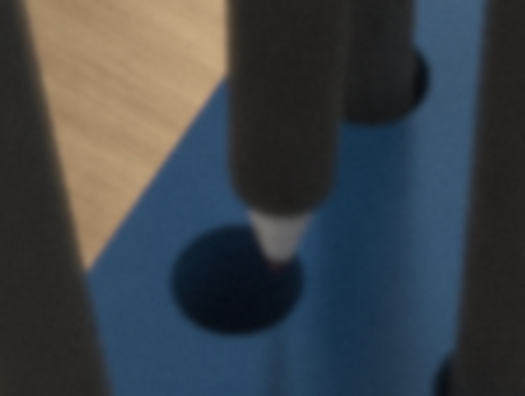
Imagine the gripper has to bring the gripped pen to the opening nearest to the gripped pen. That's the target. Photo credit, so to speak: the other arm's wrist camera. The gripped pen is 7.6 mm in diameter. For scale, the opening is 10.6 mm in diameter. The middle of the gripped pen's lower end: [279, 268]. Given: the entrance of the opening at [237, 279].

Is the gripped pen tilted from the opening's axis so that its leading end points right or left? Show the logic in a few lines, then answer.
Leading end at [279, 268]
30 mm back along its center line: [285, 56]
If it were straight, that would be at [263, 14]
The difference has a component of 19.0 px right
At about 15.63 px/mm, that's 19.0 / 15.63 = 1.2 mm
Its back end leans asin(1.2 / 30) = 2° that way, so its leading end points left
Answer: left
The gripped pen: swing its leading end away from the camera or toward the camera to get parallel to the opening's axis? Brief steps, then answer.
If it were straight, the gripped pen would be seen about 33° from end-on
It's seen about 27° from end-on
Its back end leans 33 - 27 = 6° toward the camera, so its leading end points away from the camera
Answer: toward
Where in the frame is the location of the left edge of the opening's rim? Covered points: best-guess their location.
[169, 284]
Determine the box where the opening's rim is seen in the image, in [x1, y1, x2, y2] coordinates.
[170, 224, 304, 337]
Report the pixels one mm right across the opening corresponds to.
12.8
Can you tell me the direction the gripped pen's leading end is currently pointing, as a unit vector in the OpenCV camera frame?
[-0.13, 0.40, 0.91]
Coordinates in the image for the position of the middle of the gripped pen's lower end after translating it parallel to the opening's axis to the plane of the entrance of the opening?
[280, 279]
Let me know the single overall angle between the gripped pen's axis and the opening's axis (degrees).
7 degrees
